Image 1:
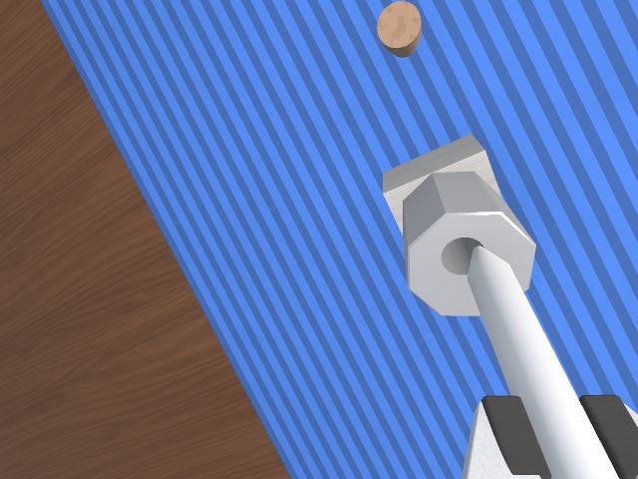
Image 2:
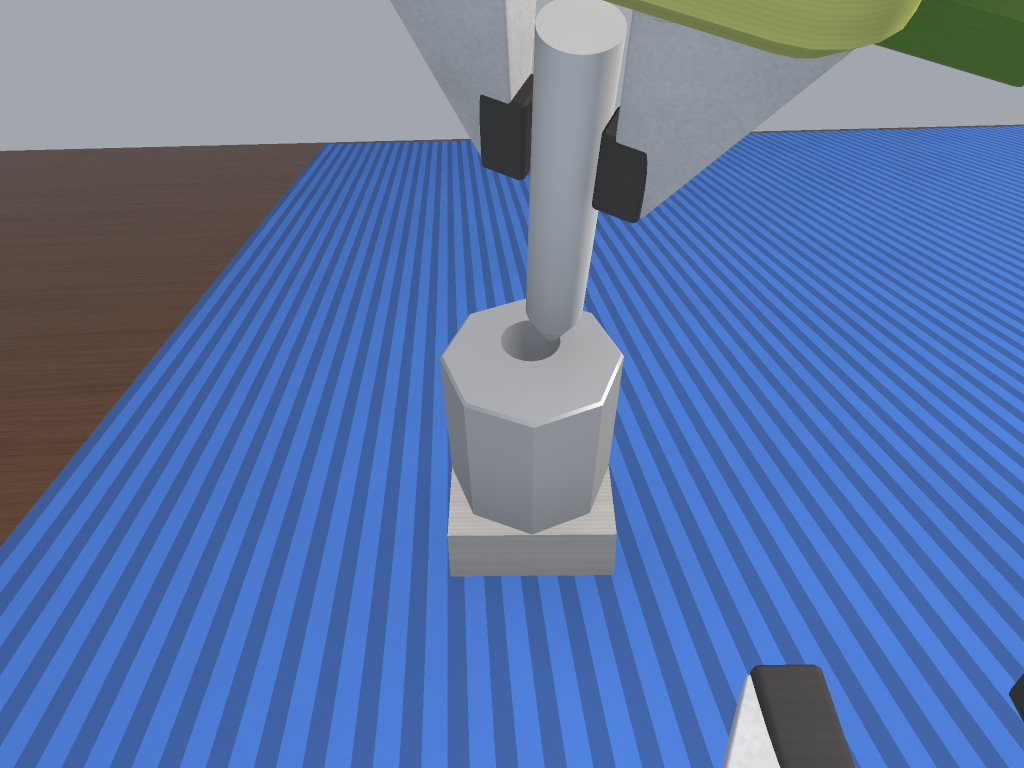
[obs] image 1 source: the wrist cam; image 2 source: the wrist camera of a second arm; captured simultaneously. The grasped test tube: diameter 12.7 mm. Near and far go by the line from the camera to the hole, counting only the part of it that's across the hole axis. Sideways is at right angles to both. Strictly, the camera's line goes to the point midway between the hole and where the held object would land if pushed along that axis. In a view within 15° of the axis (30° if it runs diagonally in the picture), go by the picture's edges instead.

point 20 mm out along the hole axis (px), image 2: (531, 273)
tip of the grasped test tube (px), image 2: (551, 335)
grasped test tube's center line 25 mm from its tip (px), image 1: (504, 309)
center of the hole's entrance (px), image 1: (463, 256)
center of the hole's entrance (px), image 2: (530, 340)
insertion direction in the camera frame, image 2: [0.01, 0.69, 0.73]
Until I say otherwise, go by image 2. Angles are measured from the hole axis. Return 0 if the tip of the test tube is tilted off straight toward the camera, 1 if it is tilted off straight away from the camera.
1
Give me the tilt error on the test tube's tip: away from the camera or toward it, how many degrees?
Away from the camera, 15°
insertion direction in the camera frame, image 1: [0.14, -0.45, 0.88]
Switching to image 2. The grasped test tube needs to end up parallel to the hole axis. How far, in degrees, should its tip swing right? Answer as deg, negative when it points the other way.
1
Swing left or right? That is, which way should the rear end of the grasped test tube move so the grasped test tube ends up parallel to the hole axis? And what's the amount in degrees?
1° left
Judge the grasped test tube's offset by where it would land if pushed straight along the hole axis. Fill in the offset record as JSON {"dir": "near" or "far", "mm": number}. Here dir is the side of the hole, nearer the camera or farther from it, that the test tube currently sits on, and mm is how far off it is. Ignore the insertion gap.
{"dir": "far", "mm": 1.2}
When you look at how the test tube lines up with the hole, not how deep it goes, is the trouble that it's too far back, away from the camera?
Yes
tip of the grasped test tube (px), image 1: (477, 249)
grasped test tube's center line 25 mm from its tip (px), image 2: (557, 271)
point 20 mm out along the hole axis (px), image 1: (475, 290)
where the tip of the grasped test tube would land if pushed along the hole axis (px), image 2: (551, 337)
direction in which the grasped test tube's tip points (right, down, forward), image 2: [0.00, 0.47, 0.88]
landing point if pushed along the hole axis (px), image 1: (477, 248)
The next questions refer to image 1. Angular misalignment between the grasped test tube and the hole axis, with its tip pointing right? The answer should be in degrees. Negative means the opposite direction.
-1
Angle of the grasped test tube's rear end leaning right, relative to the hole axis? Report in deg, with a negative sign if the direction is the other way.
1
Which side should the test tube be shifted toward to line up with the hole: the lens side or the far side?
the far side
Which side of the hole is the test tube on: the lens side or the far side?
the lens side
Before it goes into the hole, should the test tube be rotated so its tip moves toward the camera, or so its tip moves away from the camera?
It should be rotated so its tip moves away from the camera.
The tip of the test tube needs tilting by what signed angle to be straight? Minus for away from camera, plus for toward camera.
-15°
